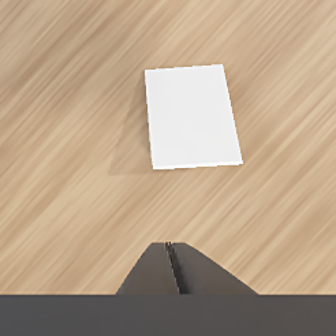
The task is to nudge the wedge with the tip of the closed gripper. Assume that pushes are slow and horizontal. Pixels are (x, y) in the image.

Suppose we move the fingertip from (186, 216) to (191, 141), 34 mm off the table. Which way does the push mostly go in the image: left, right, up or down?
up

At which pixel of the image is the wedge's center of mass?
(189, 125)

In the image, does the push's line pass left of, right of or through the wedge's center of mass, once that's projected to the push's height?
Through it

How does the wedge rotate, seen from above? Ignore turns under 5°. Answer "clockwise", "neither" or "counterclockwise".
neither
